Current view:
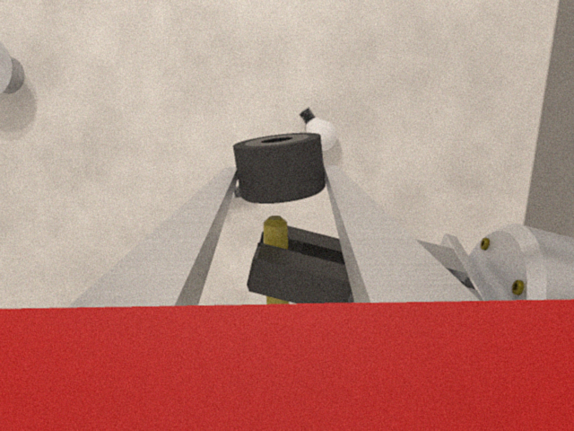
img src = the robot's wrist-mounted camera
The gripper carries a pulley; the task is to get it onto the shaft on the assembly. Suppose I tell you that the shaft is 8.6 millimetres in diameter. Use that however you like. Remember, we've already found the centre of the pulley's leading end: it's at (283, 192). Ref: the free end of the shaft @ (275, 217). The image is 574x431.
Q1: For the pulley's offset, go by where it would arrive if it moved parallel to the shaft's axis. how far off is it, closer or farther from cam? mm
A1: farther, 3.8 mm
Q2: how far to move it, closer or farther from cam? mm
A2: closer, 3.8 mm
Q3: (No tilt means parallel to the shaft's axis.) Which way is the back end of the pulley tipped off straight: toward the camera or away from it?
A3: The back end is tipped away from the camera.
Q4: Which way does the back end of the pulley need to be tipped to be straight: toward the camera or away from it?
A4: The back end needs to be tipped toward the camera.
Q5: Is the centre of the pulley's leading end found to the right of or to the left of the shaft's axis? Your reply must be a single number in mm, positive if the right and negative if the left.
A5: +3.1
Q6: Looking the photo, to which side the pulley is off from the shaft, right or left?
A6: Right
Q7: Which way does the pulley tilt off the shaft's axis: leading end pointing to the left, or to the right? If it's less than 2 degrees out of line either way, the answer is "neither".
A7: right
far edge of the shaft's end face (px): (275, 215)
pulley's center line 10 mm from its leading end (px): (279, 164)
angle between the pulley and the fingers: 94 degrees
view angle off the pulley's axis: 76 degrees
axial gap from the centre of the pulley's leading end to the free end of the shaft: 8.1 mm
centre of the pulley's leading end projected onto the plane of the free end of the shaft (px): (283, 213)
